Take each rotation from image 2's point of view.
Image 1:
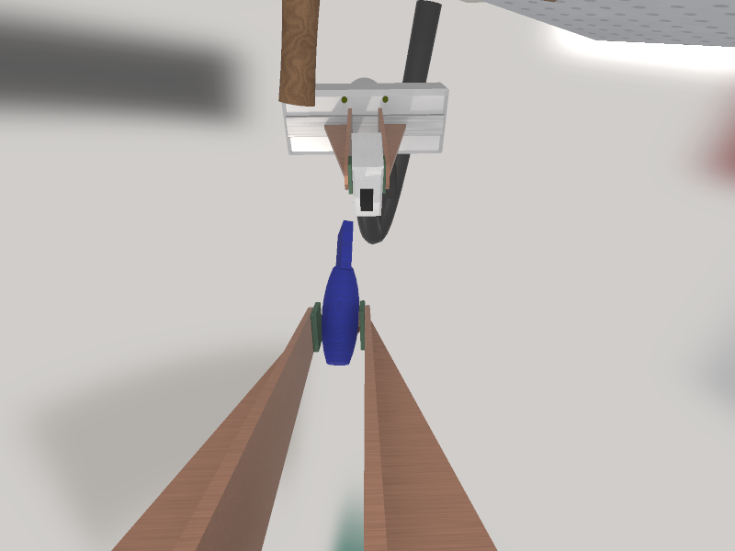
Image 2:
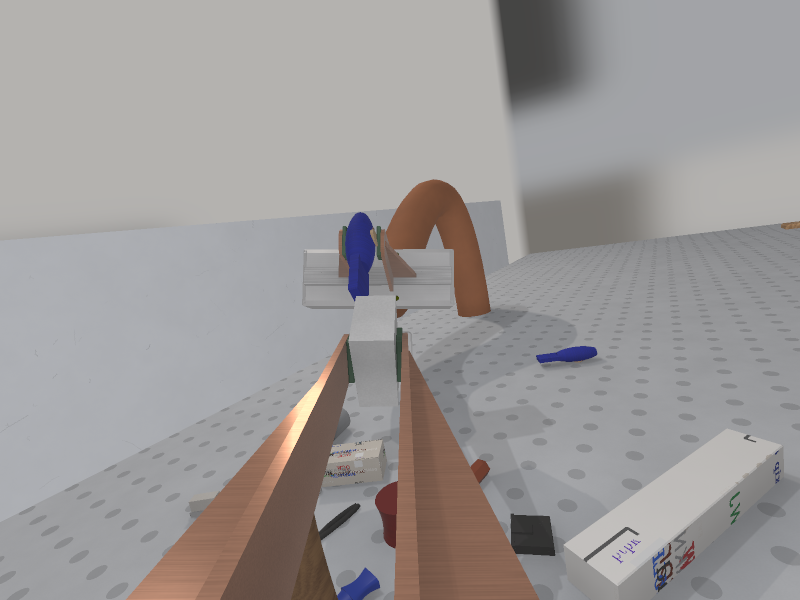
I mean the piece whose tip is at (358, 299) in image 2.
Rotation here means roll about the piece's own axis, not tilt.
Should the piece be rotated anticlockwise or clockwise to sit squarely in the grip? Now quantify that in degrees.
15.2 deg clockwise
